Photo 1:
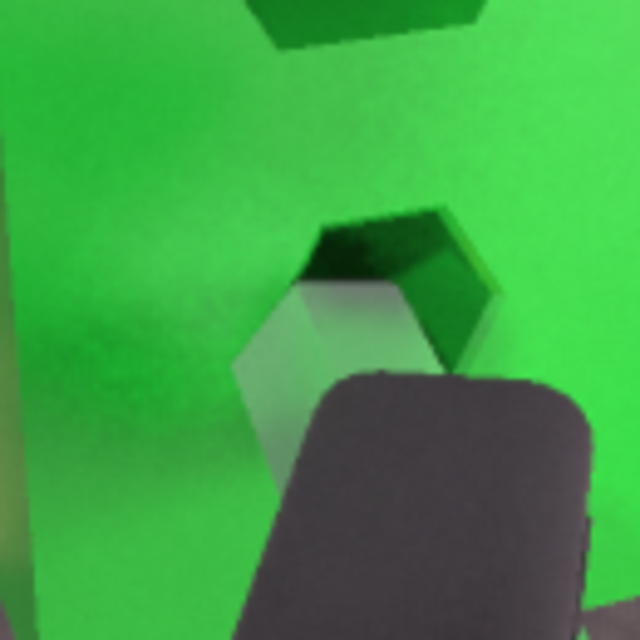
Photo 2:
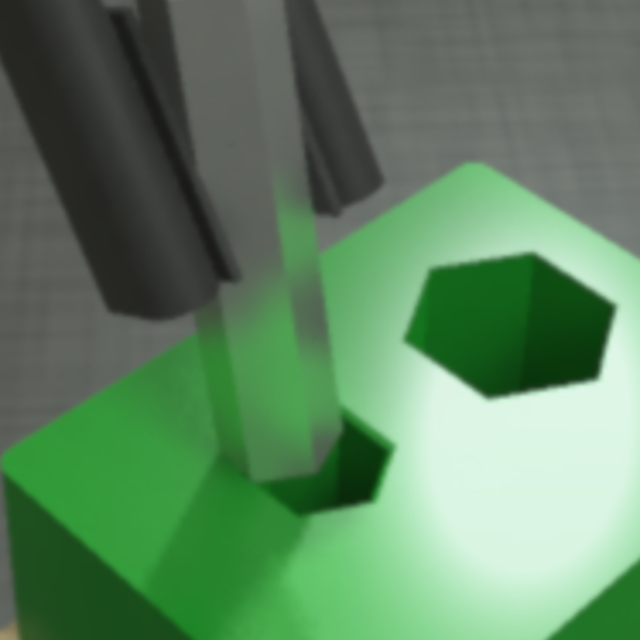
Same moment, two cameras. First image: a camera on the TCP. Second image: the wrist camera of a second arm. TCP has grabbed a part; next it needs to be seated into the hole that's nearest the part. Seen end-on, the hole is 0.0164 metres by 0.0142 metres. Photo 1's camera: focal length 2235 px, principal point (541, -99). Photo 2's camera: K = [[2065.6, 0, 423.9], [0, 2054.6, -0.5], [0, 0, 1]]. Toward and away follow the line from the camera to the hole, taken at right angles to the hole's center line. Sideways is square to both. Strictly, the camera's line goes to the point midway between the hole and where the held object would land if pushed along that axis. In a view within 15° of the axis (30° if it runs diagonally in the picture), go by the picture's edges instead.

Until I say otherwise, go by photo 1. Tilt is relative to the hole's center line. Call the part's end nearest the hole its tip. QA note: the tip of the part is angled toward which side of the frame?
Right
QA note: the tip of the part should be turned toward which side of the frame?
Left
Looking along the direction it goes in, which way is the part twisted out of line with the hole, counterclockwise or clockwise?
It's twisted 9° clockwise out of line.
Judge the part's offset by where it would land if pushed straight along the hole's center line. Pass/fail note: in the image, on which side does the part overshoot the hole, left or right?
Left
